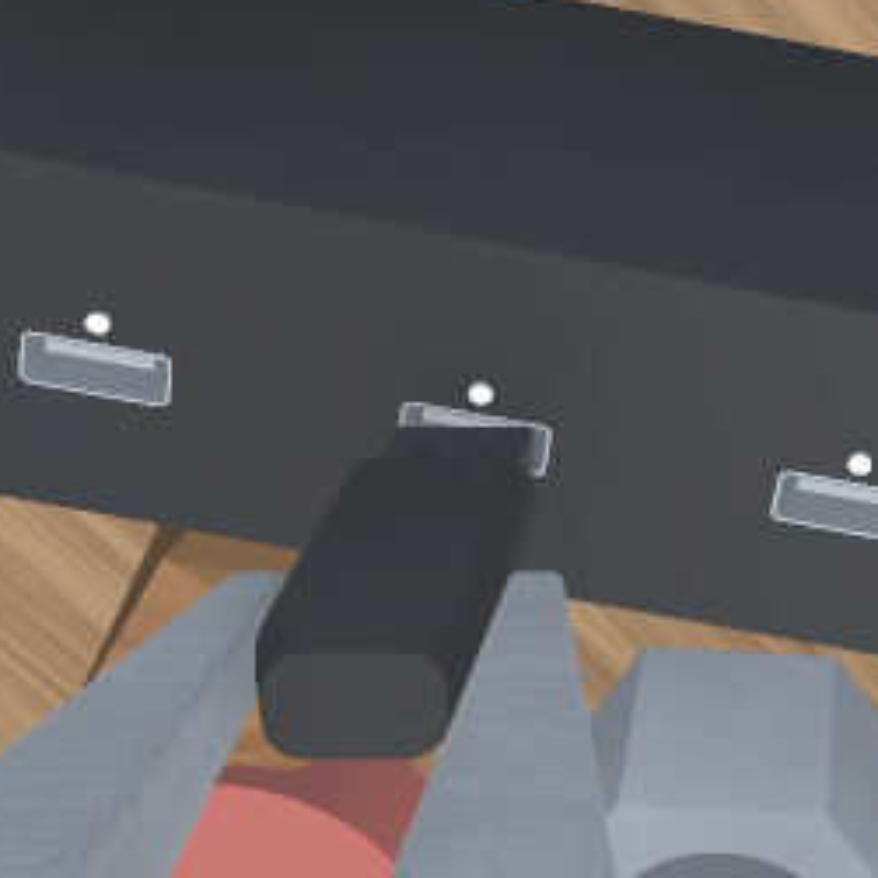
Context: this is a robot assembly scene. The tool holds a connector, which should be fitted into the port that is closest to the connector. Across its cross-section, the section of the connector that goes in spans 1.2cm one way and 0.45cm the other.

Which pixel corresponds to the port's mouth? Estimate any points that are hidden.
(473, 438)
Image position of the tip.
(464, 451)
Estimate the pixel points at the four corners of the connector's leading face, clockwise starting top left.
(396, 426), (533, 426), (533, 477), (396, 477)
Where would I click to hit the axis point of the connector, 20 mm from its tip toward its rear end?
(419, 555)
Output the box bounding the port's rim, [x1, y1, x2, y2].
[399, 402, 549, 473]
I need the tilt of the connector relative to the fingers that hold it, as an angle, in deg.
1
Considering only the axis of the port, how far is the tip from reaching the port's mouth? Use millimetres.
1 mm
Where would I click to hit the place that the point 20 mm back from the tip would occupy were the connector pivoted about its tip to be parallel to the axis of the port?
(411, 640)
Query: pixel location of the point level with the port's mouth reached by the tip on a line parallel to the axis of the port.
(467, 441)
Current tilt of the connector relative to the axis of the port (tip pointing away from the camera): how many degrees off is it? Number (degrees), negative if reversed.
22
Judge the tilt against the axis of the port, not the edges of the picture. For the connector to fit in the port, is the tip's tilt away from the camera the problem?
Yes
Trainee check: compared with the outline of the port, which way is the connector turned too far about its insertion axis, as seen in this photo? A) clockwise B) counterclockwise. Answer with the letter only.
B
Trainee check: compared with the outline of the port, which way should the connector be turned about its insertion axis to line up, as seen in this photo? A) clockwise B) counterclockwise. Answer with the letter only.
A
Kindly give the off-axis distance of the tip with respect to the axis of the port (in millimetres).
1
